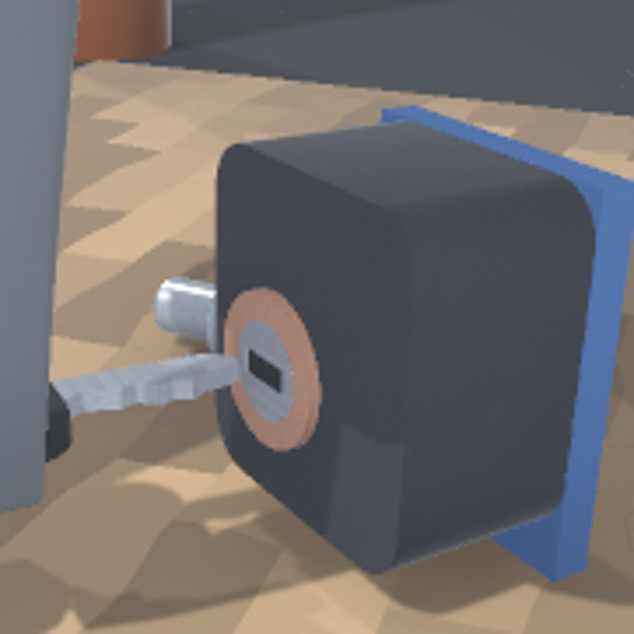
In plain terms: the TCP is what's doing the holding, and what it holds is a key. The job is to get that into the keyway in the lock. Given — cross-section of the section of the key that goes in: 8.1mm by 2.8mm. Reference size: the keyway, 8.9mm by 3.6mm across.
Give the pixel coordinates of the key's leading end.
(235, 368)

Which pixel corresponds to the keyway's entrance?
(264, 371)

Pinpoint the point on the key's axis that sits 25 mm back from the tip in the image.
(55, 402)

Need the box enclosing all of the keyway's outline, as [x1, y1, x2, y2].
[247, 347, 282, 395]

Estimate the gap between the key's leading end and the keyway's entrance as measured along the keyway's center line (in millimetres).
1.8 mm

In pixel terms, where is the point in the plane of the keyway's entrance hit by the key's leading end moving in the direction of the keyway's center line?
(247, 366)

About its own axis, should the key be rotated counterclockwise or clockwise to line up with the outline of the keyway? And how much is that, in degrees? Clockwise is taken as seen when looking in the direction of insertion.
Unclear from this view: probably between 21.0 degrees clockwise and 7.0 degrees counterclockwise. A closer look or another angle would help.

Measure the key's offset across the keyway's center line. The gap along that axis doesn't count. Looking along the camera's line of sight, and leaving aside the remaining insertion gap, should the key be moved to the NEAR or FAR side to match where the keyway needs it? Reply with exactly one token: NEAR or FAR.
NEAR

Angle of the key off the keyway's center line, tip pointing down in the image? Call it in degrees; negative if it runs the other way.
2.3

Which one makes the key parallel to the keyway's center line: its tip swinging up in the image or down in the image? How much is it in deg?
Up, 2.3 degrees

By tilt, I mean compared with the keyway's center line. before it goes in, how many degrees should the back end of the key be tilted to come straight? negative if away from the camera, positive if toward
+7.7°

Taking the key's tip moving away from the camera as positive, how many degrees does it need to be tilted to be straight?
7.7°
